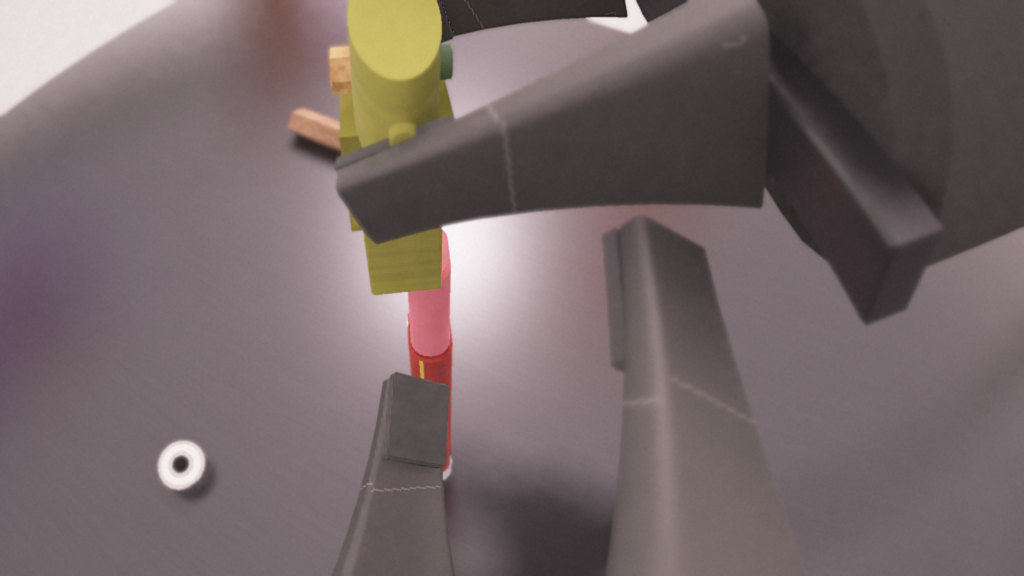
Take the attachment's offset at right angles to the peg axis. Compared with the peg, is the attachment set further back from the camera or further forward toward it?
Further forward

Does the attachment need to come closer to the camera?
No.

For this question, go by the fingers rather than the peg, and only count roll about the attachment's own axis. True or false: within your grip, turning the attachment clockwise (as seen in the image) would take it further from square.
False

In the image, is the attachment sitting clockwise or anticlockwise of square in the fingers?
anticlockwise

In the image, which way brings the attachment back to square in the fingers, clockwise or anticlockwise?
clockwise

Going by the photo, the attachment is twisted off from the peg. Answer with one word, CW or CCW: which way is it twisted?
CCW

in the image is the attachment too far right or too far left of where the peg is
too far left

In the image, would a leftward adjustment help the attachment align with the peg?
No
